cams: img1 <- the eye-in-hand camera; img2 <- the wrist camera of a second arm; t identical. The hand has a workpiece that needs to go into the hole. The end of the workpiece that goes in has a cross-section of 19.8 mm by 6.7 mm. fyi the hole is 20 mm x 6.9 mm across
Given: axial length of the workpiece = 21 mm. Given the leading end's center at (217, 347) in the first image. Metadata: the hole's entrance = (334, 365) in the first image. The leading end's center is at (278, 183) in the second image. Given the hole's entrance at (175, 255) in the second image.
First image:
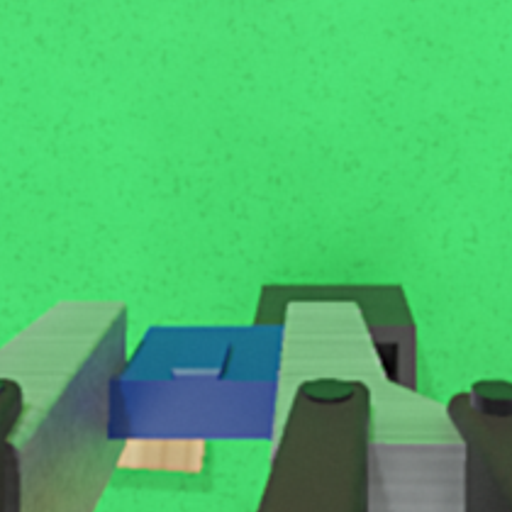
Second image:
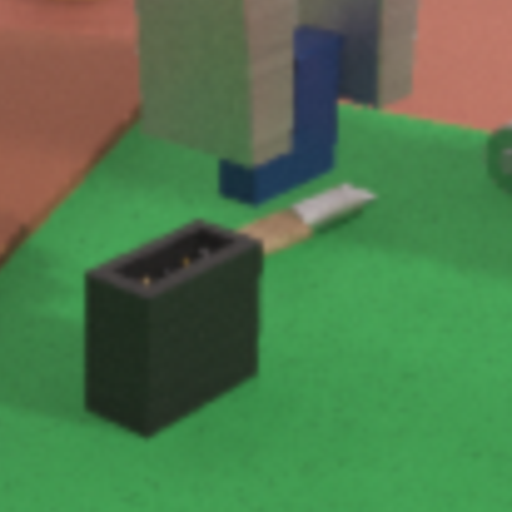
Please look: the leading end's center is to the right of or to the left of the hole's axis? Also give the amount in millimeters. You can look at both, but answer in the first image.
left, 17.8 mm
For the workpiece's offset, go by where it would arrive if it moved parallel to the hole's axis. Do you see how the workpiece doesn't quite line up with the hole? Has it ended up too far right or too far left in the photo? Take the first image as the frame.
It's ended up too far left.
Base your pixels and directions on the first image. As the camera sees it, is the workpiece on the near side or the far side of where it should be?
the near side
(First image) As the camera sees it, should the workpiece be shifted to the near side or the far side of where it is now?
the far side
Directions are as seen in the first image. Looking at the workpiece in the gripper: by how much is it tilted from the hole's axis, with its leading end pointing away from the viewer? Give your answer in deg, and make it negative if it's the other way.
0
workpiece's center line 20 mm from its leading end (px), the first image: (197, 406)
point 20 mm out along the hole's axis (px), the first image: (337, 423)
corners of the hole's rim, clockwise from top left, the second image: (110, 271), (201, 228), (237, 241), (147, 285)
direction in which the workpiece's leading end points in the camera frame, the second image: [0.06, 0.92, 0.39]
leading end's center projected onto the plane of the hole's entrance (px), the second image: (277, 229)
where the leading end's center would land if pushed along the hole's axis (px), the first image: (222, 330)
